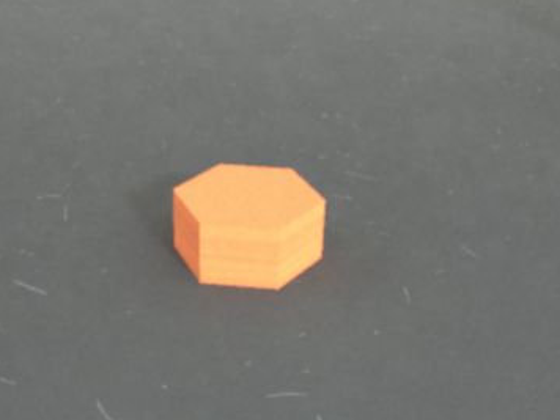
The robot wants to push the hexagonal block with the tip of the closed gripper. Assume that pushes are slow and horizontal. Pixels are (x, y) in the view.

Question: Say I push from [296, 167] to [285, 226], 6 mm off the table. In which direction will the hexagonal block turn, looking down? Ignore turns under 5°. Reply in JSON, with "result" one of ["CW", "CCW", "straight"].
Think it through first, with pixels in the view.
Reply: In the view, it goes mostly down.
The center of mass is at [247, 223]. Projected to the push's height, it's at [247, 236].
The push's line passes right of the center of mass.
Pushing down, right of the center of mass, turns it clockwise.
Answer: {"result": "CW"}
